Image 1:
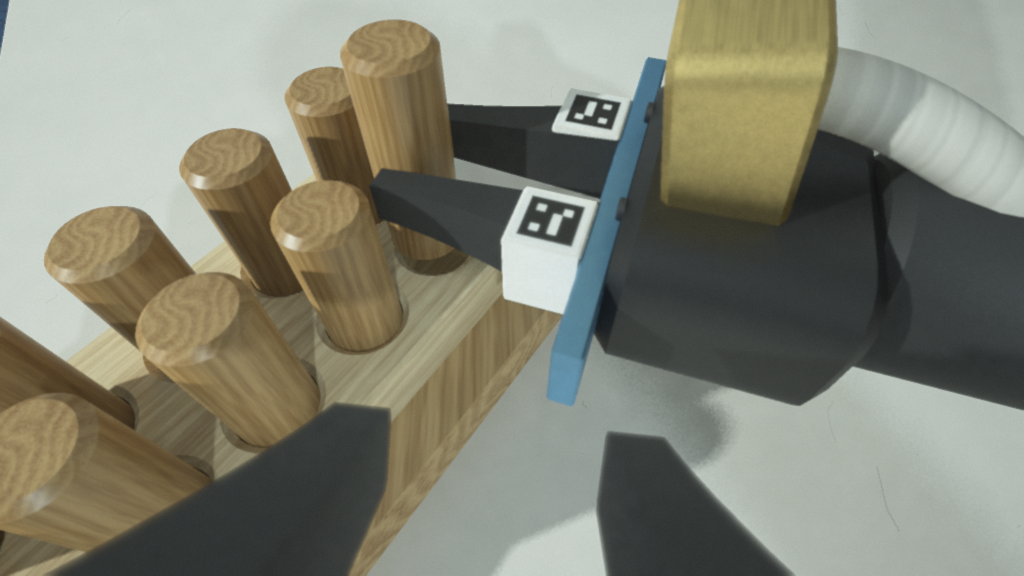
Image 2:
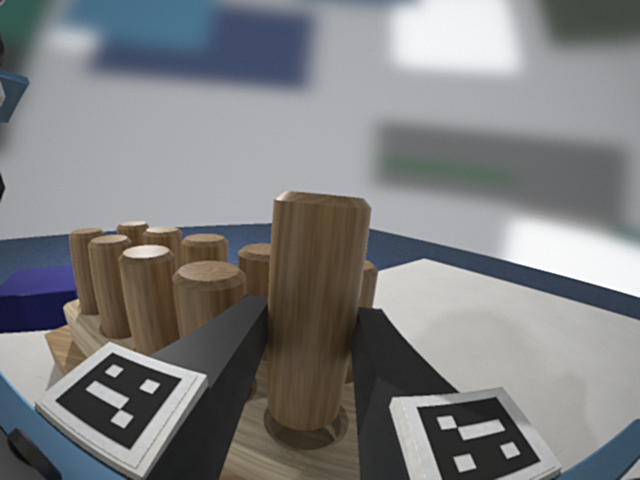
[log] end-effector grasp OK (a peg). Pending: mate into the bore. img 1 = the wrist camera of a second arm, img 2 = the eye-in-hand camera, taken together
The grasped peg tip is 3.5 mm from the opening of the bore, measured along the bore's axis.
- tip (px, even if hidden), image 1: (428, 236)
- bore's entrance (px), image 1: (435, 242)
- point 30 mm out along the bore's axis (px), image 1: (422, 171)
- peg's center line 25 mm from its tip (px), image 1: (415, 176)
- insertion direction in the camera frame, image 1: [0.00, 0.58, 0.82]
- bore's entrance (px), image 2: (306, 418)
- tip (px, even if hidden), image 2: (303, 407)
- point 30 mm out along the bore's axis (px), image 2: (312, 344)
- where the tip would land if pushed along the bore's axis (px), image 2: (302, 414)
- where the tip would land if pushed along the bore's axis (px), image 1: (429, 244)
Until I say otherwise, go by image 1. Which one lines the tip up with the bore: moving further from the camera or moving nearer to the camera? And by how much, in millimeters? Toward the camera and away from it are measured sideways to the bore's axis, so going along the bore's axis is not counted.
0.2 mm further
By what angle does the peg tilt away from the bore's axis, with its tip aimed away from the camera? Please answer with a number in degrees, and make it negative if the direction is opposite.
-1
